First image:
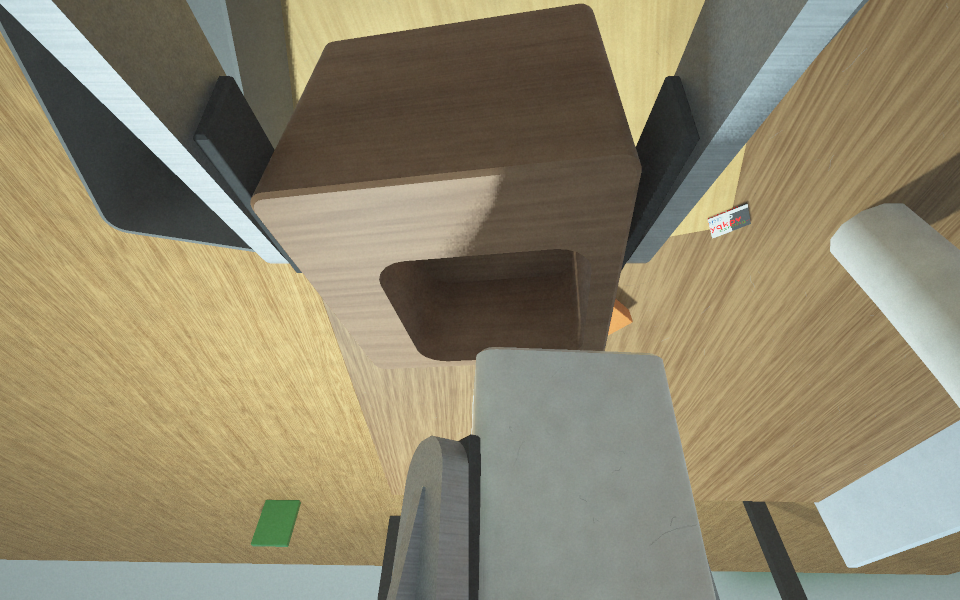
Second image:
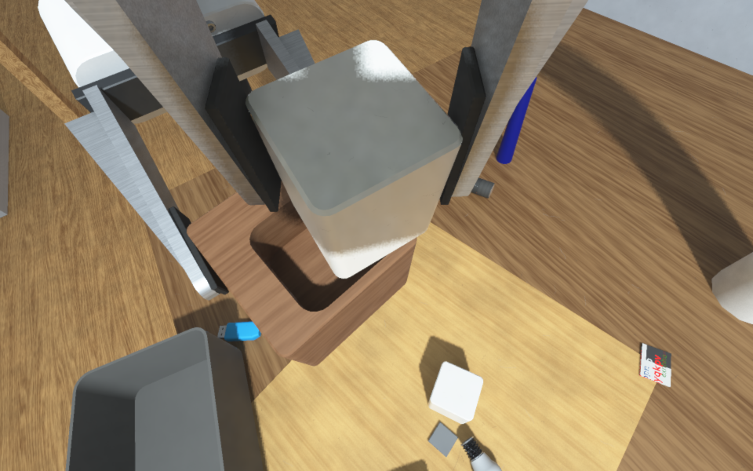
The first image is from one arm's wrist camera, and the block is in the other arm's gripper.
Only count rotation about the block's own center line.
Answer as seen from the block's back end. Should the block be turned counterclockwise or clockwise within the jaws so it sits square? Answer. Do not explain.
clockwise
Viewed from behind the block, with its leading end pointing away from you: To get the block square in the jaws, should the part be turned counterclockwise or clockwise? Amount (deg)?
30 deg clockwise
